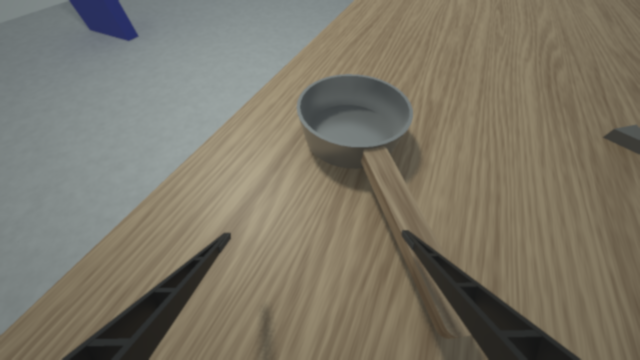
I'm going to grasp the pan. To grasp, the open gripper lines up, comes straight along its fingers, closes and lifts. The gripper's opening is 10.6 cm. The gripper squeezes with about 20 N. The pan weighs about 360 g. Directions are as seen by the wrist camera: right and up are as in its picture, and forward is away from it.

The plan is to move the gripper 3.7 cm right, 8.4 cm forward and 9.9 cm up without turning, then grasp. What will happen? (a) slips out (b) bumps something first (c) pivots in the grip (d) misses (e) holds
d

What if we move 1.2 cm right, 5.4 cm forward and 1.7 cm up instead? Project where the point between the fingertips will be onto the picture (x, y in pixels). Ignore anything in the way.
(332, 199)

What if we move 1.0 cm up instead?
(316, 217)

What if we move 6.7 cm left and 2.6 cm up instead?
(208, 191)

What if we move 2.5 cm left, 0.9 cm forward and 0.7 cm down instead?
(279, 241)
